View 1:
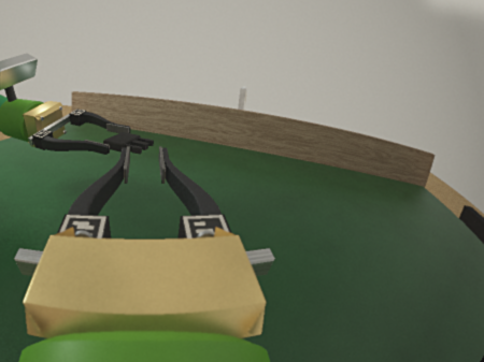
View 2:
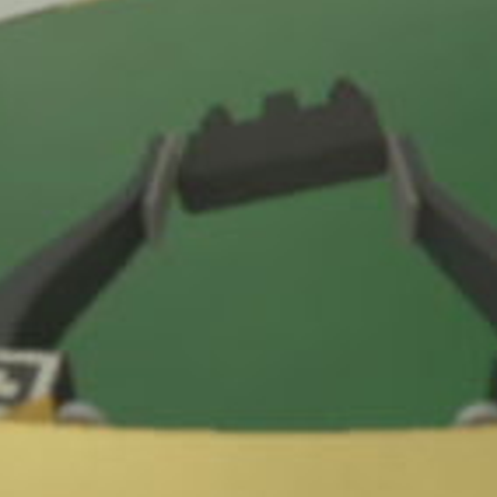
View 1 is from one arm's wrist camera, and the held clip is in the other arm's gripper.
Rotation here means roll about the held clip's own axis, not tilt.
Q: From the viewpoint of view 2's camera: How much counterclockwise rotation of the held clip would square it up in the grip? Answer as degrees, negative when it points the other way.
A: -13
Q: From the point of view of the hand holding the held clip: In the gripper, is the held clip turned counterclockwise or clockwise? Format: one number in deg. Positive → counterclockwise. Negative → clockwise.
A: 13
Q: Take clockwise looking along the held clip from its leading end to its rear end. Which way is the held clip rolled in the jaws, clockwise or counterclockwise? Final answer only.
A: Clockwise
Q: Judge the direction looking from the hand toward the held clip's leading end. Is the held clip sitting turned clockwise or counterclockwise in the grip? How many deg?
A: 13° counterclockwise
